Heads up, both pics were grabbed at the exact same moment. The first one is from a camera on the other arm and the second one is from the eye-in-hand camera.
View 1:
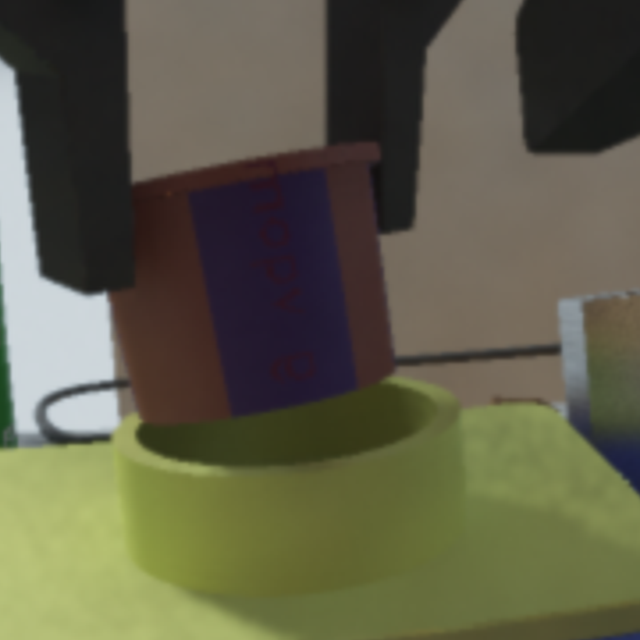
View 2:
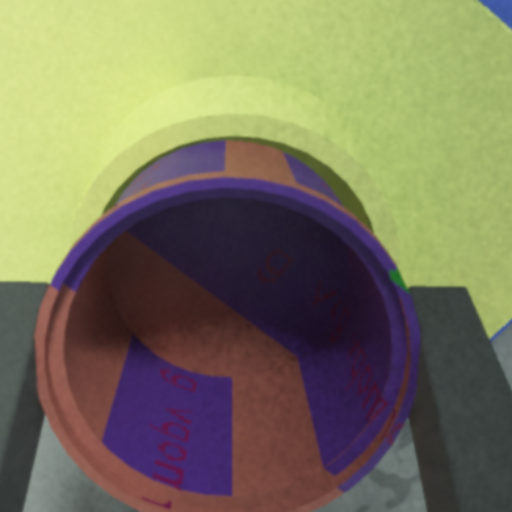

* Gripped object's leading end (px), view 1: (267, 393)
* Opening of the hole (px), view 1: (286, 418)
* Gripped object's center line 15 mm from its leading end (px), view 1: (243, 270)
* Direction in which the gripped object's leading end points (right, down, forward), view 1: [0.19, 0.98, -0.03]
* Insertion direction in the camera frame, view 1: [0.10, 0.99, 0.10]
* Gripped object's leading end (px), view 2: (229, 265)
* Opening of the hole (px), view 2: (234, 268)
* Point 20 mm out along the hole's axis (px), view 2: (234, 362)
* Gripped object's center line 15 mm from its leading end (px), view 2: (228, 314)
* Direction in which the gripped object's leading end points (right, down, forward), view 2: [-0.03, -0.29, 0.96]
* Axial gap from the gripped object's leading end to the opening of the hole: 2.9 mm
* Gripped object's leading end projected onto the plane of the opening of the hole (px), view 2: (229, 253)
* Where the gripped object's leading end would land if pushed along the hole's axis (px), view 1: (269, 416)

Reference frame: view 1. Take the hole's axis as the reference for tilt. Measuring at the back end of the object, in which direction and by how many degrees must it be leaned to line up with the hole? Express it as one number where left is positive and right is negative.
-5.6°

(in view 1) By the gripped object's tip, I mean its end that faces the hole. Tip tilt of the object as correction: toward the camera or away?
As correction, the tip should be tilted 7.4° away from the camera.

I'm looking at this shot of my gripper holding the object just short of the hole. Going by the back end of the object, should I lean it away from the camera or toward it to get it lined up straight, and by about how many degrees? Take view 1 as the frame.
Toward the camera, 7.4°

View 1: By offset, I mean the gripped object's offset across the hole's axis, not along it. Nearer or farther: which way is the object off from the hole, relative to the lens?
Farther

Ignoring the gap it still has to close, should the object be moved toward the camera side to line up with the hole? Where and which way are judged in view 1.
Yes

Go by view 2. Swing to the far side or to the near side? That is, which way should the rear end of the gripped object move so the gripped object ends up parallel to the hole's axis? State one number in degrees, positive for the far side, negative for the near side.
9.3

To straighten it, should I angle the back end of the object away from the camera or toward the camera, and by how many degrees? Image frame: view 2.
Away from the camera, 9.3 degrees
